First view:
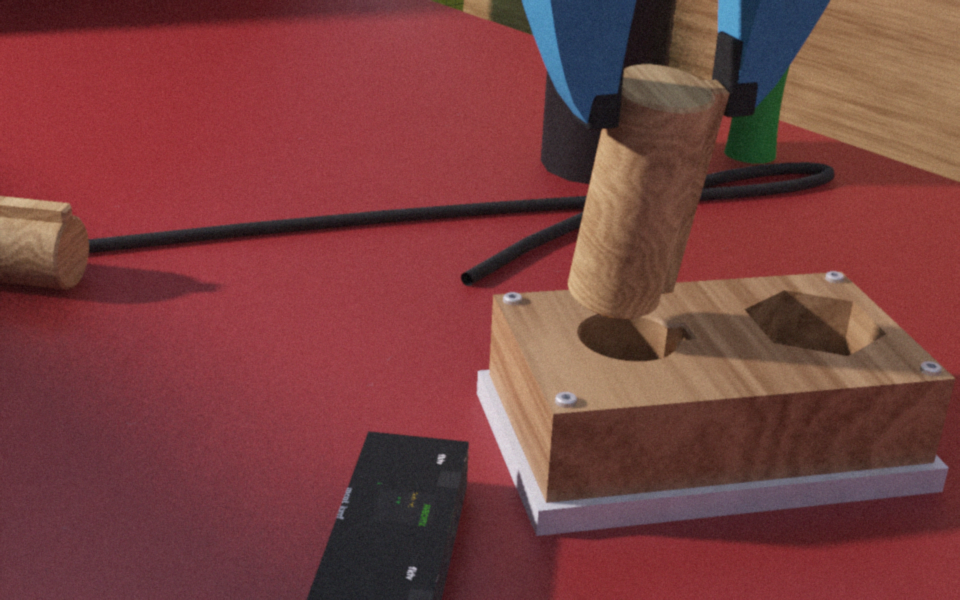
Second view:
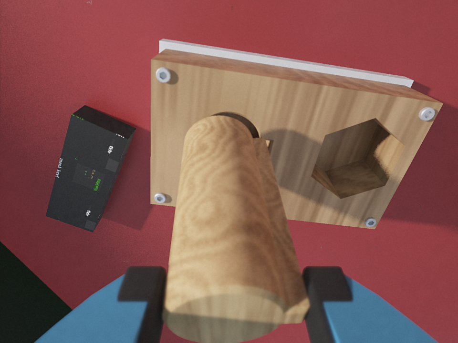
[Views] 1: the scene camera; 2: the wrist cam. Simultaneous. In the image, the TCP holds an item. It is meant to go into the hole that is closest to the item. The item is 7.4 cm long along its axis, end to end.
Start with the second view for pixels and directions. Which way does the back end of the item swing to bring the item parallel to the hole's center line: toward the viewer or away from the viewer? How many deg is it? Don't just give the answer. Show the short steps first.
Leading end at x=218, y=144
50 mm back along its center line: x=222, y=239
If it were straight, that would be at x=213, y=220
The difference has a component of 20.1 px away from the viewer
At about 2.56 px/mm, that's 20.1 / 2.56 = 7.9 mm
Its back end leans asin(7.9 / 50) = 9° that way, so its leading end points toward the viewer
Answer: 9 degrees toward
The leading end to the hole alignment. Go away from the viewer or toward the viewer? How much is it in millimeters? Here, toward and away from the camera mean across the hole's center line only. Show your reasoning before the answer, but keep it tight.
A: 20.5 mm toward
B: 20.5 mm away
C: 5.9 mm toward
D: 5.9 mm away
The second view: leading end at x=218, y=144, hole at x=227, y=144
The first view: leading end at x=613, y=293, hole at x=628, y=335
Let g be the gap along the axis, d the offset away from the second view's camera, and s the offset to the right in the second view
s ≈ -4.1 mm
In the second view it looks 0.0 mm out along the axis: 0.43 g + 0.9 d + 0.03 s = 0.0
In the first view it looks 12.8 mm out along the axis: 0.88 g - 0.42 d + 0.22 s = 12.8
Solving: g = 12.7 mm, d = -5.9 mm
Answer: D
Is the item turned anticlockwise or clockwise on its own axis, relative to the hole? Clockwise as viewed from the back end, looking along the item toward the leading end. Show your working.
Across its leading end, its midline runs from x=181, y=145 to x=255, y=143
Matched to the hole, that would run from x=181, y=141 to x=255, y=148
So it's rolled about 8° anticlockwise
Answer: Anticlockwise
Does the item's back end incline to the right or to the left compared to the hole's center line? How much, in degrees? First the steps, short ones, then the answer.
Leading end at x=218, y=144
50 mm back along its center line: x=222, y=239
If it were straight, that would be at x=213, y=220
The difference has a component of 9.3 px to the right
At about 3.4 px/mm, that's 9.3 / 3.4 = 2.7 mm
Its back end leans asin(2.7 / 50) = 3° that way, so its leading end points to the left
Answer: 3 degrees right
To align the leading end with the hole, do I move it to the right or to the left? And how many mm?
4.1 mm right
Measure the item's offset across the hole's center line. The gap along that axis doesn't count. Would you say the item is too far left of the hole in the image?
Yes
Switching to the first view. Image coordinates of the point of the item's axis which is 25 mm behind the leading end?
x=629, y=228
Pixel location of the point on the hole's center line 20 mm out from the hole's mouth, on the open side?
x=634, y=280
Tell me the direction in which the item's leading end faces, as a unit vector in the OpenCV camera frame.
[-0.14, 0.81, 0.57]
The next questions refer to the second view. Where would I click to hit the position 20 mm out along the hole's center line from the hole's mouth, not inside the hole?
x=227, y=165
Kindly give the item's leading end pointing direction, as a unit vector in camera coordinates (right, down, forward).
[-0.05, -0.64, 0.77]
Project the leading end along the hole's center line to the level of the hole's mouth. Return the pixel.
x=219, y=133
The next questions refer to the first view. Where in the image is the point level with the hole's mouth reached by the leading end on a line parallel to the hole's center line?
x=609, y=328
